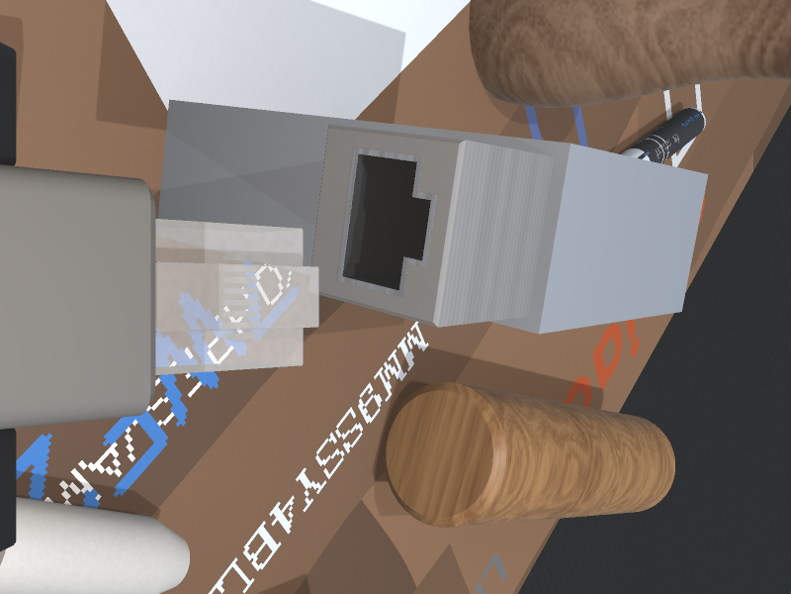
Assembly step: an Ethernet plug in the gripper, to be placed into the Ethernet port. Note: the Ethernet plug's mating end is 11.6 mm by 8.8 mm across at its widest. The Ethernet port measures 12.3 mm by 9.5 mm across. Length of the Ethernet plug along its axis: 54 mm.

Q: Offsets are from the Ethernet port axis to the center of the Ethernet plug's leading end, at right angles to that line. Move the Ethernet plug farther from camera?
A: No
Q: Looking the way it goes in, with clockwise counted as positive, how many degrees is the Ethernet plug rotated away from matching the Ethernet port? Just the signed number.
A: -12
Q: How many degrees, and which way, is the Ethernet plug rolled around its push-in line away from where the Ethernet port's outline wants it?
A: 12° counterclockwise.
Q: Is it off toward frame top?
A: No
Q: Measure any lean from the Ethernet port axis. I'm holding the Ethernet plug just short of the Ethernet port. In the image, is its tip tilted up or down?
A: Down
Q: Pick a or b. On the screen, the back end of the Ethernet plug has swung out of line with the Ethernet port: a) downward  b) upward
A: b
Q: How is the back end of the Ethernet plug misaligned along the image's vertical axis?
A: Tilted up
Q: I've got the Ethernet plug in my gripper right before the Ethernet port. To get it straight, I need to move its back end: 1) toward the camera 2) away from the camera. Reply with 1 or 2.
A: 1
